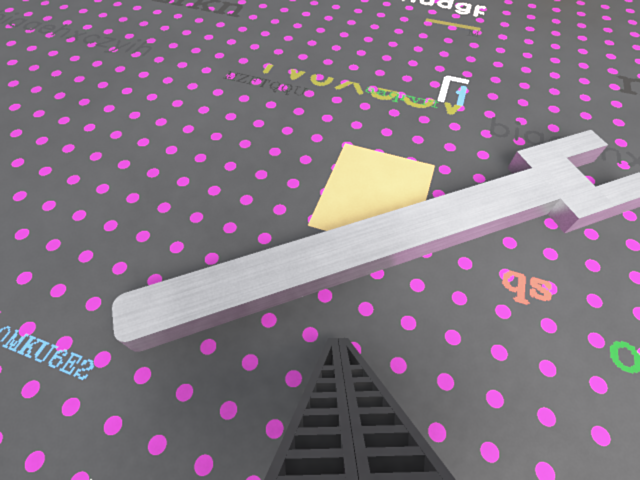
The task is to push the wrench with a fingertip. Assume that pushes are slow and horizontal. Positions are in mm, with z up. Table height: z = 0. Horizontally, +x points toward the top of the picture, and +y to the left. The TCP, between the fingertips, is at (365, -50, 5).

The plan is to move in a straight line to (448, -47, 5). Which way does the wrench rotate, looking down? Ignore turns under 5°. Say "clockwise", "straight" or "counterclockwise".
clockwise

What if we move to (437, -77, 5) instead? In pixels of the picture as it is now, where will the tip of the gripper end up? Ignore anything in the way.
(387, 204)

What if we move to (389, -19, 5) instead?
(262, 292)
